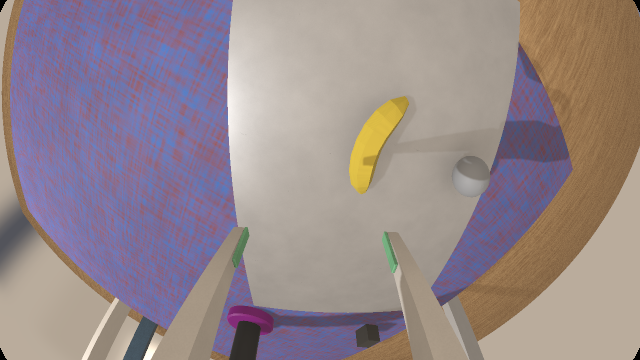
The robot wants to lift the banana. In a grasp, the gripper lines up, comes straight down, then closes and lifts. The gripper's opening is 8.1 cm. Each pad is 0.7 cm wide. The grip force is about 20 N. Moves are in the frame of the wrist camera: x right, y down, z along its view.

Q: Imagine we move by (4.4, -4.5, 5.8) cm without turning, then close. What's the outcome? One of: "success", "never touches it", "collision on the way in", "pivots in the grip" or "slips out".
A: never touches it

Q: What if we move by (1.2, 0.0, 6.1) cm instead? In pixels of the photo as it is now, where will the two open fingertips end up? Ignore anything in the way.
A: (284, 215) and (377, 218)

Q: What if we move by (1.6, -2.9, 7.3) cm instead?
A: (289, 182) and (378, 185)

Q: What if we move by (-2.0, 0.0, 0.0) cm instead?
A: (219, 229) and (350, 236)

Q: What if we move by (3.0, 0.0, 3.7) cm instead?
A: (302, 221) and (405, 222)

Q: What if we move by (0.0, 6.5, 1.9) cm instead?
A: (263, 306) and (369, 309)

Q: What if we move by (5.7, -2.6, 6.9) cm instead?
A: (335, 185) and (419, 187)

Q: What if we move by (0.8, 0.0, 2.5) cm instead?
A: (271, 223) and (384, 226)

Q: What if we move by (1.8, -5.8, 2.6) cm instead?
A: (284, 141) and (396, 146)
